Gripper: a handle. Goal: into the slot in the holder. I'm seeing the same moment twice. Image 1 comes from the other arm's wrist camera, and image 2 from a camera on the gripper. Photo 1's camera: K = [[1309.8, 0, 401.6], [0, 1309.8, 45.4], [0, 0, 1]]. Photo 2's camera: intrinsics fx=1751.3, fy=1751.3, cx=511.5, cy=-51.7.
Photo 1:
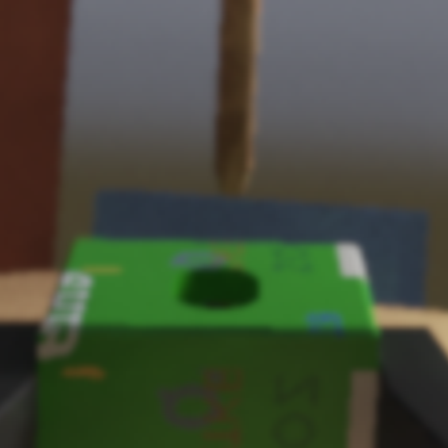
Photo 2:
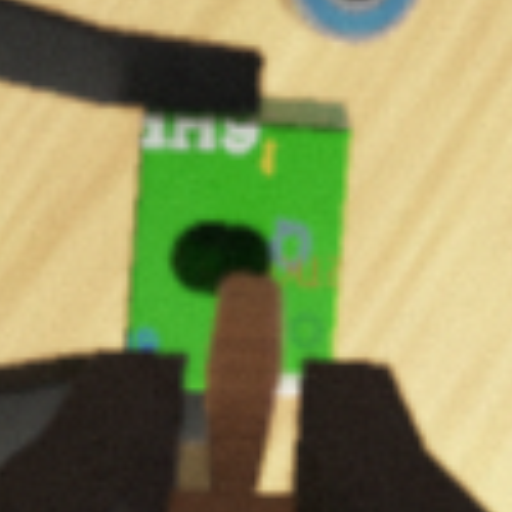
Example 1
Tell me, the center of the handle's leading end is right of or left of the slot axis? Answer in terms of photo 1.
Right
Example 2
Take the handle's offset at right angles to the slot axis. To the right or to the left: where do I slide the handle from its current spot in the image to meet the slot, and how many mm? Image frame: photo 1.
To the left, 1.3 mm
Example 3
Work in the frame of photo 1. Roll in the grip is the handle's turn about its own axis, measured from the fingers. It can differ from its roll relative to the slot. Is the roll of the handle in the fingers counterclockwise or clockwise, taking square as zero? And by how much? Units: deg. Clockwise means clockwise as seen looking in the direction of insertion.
0.0°
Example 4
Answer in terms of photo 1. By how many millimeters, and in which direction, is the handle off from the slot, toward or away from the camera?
4.8 mm away from the camera
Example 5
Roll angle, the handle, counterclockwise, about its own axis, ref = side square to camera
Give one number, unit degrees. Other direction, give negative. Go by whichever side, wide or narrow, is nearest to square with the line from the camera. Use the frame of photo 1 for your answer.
0.6
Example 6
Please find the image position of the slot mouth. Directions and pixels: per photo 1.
(217, 287)
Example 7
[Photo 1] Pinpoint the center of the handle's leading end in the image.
(231, 190)
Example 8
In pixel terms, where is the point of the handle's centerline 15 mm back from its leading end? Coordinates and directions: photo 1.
(236, 80)
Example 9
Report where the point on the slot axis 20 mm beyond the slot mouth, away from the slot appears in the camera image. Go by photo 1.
(223, 139)
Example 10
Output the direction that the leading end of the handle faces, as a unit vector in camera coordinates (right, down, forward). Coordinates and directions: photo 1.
[-0.07, 0.98, 0.18]
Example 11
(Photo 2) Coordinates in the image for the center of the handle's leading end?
(251, 286)
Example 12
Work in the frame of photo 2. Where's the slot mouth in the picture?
(221, 258)
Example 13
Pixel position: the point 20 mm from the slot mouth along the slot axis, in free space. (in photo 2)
(216, 288)
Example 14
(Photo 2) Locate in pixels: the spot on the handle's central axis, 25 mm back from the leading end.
(247, 329)
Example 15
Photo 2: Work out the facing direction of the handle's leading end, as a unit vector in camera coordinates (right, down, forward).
[-0.13, -0.03, 0.99]
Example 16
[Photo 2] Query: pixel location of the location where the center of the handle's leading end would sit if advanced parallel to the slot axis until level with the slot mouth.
(252, 269)
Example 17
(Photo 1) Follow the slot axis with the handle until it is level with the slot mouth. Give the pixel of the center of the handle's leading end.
(227, 274)
